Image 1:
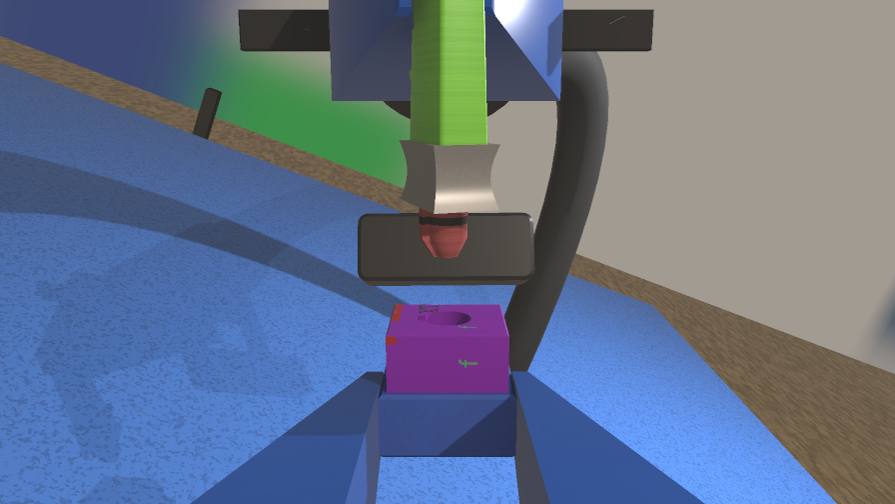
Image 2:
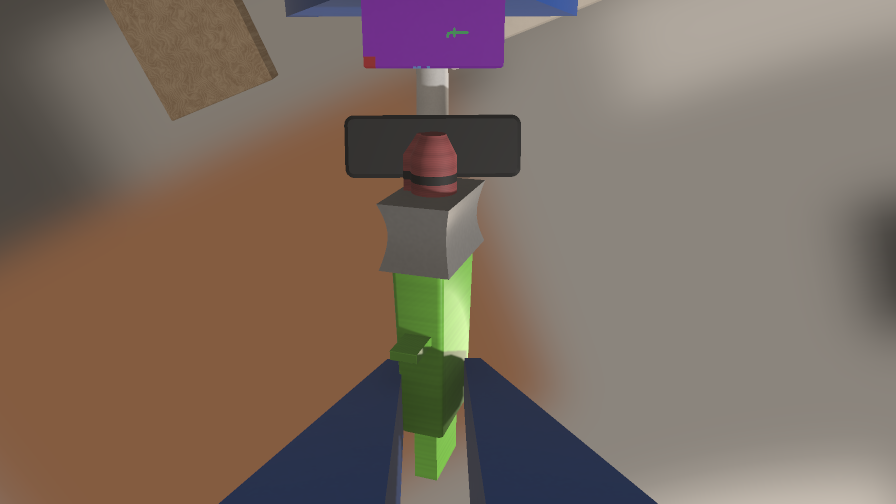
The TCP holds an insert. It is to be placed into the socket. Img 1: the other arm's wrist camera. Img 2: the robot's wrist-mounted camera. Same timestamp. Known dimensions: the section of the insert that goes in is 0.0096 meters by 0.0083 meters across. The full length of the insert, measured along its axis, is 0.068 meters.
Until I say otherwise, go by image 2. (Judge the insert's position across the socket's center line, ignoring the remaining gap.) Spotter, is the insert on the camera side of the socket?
Yes
